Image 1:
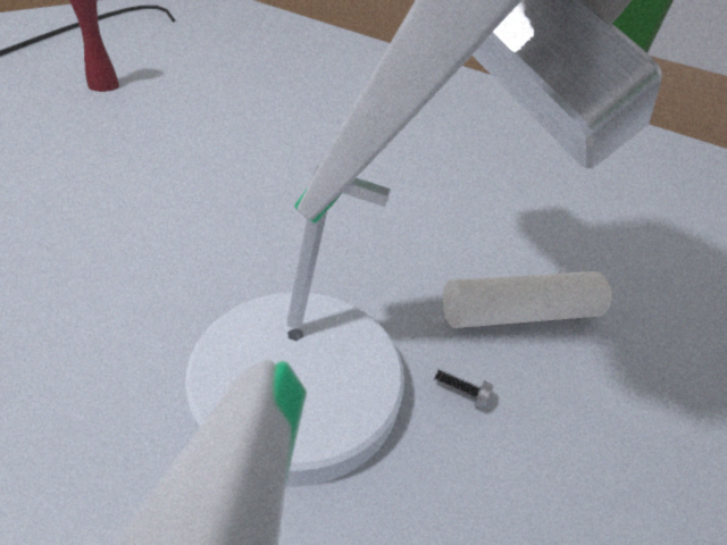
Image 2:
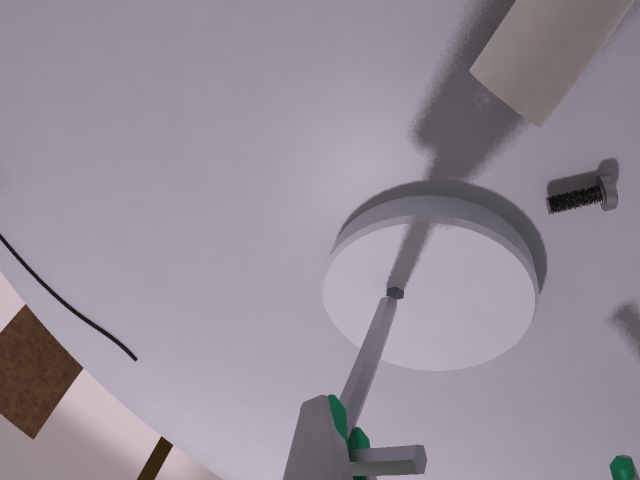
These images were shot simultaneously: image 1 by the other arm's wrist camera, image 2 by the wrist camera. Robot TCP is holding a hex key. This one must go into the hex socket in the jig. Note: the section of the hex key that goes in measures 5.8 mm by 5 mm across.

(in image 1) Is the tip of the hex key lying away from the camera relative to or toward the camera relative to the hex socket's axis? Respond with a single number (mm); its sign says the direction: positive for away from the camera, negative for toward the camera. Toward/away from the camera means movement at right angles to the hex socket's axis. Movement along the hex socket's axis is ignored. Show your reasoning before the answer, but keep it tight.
Image 1: leading end at (294, 324), hex socket at (295, 334)
Image 2: leading end at (389, 302), hex socket at (395, 293)
Let g be the gap along the axis, d the offset away from image 1's camera, and s the offset to the right in image 1
s ≈ -0.7 mm
In image 1 it looks 3.5 mm out along the axis: 0.66 g + 0.75 d = 3.5
In image 2 it looks 3.1 mm out along the axis: 0.73 g - 0.37 d - 0.58 s = 3.1
Solving: g = 4.2 mm, d = 1.0 mm
Final answer: 1.0
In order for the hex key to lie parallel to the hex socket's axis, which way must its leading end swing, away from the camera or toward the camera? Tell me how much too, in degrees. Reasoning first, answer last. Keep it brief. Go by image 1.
Leading end at (294, 324)
30 mm back along its center line: (309, 250)
If it were straight, that would be at (296, 258)
The difference has a component of 9.7 px away from the camera
At about 2.03 px/mm, that's 9.7 / 2.03 = 4.8 mm
Its back end leans asin(4.8 / 30) = 9° that way, so its leading end points toward the camera
Final answer: 9 degrees away
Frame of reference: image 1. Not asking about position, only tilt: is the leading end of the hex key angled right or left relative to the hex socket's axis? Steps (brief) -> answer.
Leading end at (294, 324)
30 mm back along its center line: (309, 250)
If it were straight, that would be at (296, 258)
The difference has a component of 13.1 px right
At about 3.23 px/mm, that's 13.1 / 3.23 = 4.1 mm
Its back end leans asin(4.1 / 30) = 8° that way, so its leading end points left
Final answer: Left
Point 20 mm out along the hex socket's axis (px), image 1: (297, 293)
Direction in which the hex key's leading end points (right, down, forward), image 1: [-0.23, 0.83, 0.51]
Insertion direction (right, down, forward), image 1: [-0.11, 0.75, 0.66]
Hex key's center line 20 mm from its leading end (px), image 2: (373, 347)
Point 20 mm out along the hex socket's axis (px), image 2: (383, 345)
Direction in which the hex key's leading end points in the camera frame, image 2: [0.36, -0.42, 0.83]
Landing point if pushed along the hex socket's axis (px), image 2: (391, 292)
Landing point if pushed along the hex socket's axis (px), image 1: (293, 332)
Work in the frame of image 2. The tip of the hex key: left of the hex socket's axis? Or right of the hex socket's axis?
Left
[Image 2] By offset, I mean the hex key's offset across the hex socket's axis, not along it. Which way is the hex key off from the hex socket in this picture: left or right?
left
